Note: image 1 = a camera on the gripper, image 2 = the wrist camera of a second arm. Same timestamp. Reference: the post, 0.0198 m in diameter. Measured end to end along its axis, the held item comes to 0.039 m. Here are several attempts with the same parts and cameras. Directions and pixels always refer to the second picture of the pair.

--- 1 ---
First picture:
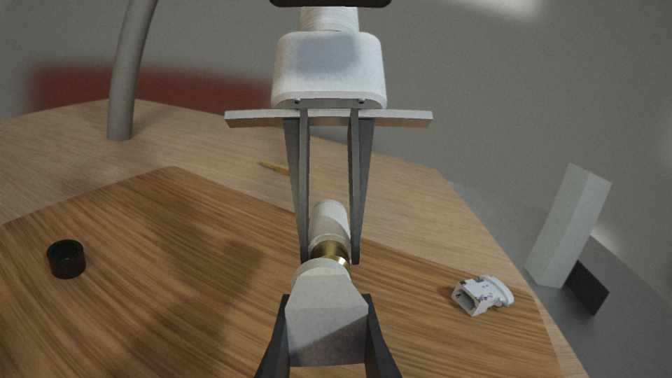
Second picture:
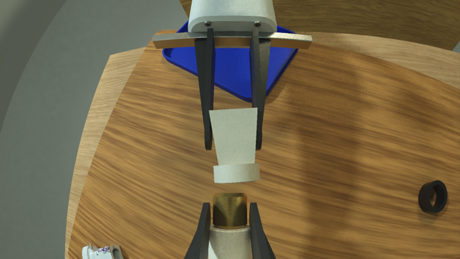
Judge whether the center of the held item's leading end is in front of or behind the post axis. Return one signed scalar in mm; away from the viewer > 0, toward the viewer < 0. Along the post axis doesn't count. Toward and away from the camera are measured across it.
1
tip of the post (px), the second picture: (230, 192)

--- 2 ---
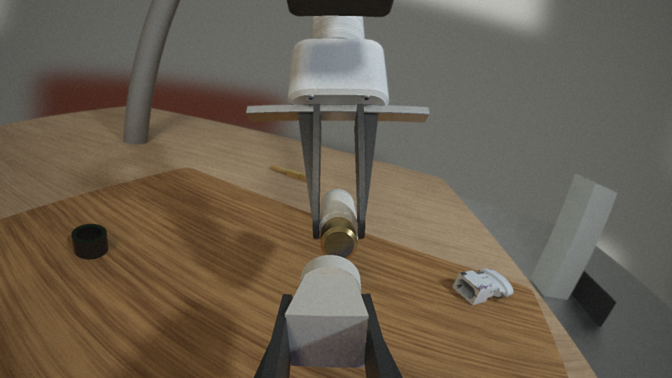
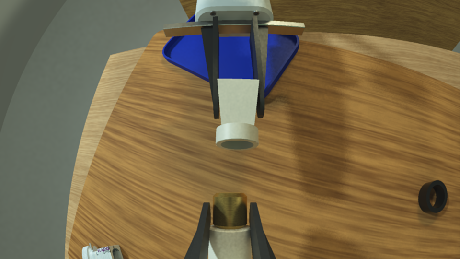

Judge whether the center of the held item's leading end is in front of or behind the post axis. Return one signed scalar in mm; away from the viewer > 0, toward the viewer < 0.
4
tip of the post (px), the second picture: (230, 192)

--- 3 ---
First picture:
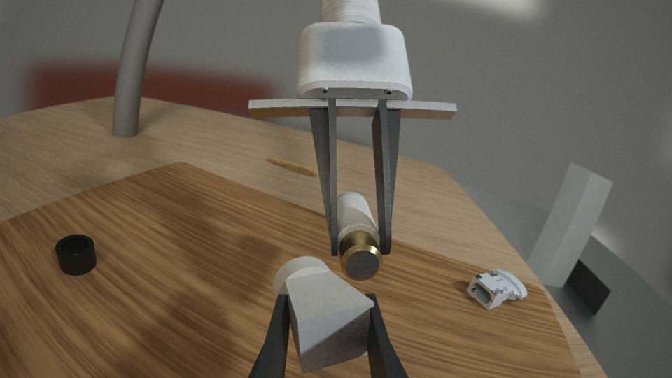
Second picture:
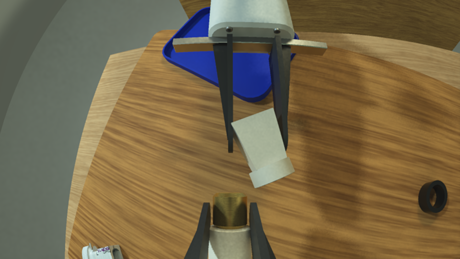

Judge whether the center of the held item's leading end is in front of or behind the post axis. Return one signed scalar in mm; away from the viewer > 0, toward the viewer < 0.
7
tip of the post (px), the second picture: (230, 192)

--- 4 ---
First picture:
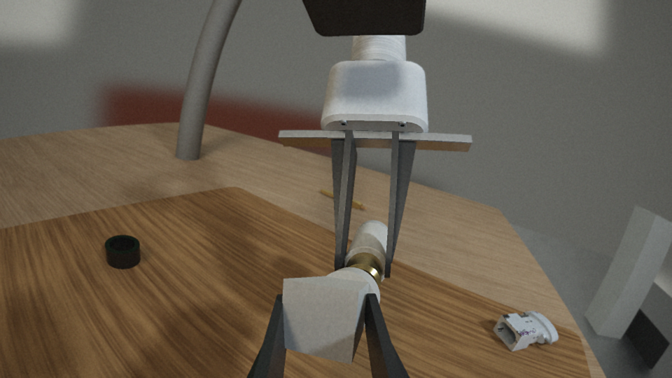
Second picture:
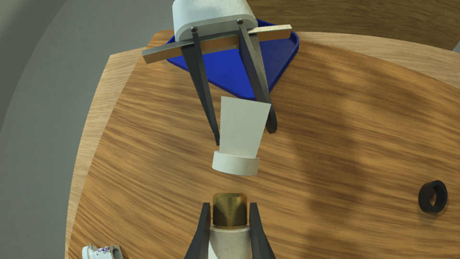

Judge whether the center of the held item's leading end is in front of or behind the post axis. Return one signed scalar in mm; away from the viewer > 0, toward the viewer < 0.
0
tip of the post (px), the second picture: (230, 192)
